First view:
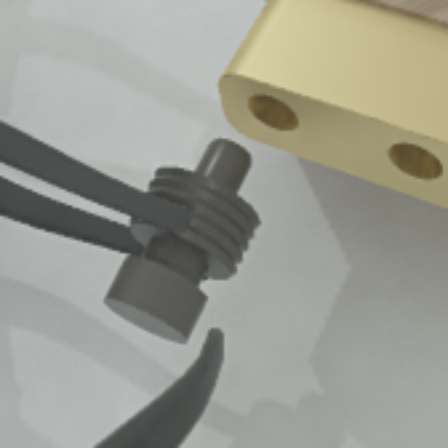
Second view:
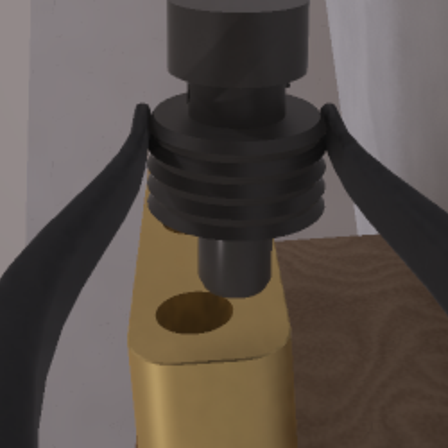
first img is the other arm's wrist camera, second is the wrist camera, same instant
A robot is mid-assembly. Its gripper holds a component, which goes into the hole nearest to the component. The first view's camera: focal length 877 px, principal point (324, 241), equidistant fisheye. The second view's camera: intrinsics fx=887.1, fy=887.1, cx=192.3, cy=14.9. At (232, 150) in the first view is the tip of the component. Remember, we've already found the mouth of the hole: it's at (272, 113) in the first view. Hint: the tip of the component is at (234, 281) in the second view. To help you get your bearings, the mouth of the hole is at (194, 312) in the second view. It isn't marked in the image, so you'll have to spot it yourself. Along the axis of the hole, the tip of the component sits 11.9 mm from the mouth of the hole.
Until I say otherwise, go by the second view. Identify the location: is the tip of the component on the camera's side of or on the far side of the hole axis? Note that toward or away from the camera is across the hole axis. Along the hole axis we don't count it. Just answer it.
Camera's side

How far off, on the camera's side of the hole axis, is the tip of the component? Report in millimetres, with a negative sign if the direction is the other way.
9

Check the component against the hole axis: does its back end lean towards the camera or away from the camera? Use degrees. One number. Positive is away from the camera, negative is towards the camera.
0

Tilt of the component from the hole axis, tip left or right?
Left

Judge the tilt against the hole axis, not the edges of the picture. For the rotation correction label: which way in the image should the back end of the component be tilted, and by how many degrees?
Left, 4°
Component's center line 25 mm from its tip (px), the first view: (197, 218)
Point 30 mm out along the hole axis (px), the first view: (229, 191)
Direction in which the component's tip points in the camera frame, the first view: [0.39, -0.86, 0.34]
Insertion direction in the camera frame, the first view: [0.39, -0.82, 0.41]
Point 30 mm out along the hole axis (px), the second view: (183, 186)
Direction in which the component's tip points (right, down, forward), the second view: [0.00, 0.98, 0.22]
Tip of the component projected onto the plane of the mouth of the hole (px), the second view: (238, 332)
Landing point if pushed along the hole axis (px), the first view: (249, 121)

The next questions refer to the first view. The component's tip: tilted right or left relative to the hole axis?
Left
